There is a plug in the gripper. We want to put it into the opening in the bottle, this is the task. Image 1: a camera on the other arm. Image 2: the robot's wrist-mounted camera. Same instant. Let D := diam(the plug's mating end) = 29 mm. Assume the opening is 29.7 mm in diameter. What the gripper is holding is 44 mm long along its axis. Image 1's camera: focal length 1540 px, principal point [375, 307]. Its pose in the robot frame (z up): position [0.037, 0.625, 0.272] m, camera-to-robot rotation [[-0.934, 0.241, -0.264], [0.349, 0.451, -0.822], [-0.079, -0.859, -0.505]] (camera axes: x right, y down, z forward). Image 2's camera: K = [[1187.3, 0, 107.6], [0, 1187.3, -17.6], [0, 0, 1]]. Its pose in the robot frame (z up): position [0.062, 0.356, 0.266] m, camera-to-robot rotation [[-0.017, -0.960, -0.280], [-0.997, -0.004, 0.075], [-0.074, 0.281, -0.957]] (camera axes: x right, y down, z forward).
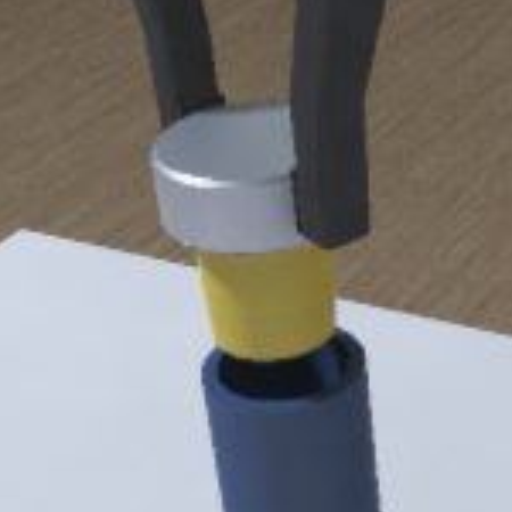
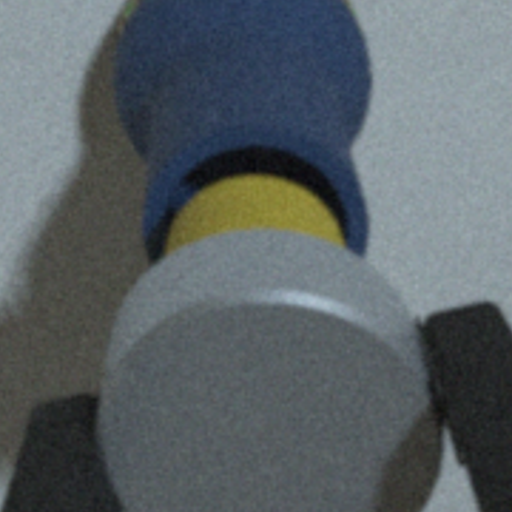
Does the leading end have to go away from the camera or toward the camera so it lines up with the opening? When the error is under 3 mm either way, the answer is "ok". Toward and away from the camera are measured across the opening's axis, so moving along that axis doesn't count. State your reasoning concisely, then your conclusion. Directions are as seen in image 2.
Image 2: leading end at [254, 256], opening at [255, 230]
Image 1: leading end at [274, 326], opening at [283, 363]
Let g be the gap along the axis, d the offset away from image 2's camera, and s the offset to the right in image 2
s ≈ -0.4 mm
In image 2 it looks 3.9 mm out along the axis: 0.47 g + 0.88 d = 3.9
In image 1 it looks 8.2 mm out along the axis: 0.85 g + 0.17 d + 0.5 s = 8.2
Solving: g = 10.1 mm, d = -0.9 mm
So: ok
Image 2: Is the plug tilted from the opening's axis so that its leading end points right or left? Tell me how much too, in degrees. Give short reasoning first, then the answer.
Leading end at [254, 256]
30 mm back along its center line: [263, 374]
If it were straight, that would be at [265, 373]
The difference has a component of 1.4 px left
At about 7.85 px/mm, that's 1.4 / 7.85 = 0.2 mm
Its tail end leans asin(0.2 / 30) = 0° that way
So: 0°
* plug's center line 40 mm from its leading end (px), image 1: [253, 157]
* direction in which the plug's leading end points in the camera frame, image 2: [0.08, -0.29, 0.95]
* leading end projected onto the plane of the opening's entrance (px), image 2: [251, 224]
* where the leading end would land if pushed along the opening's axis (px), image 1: [279, 365]
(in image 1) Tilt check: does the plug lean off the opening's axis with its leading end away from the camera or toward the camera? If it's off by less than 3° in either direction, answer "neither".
neither
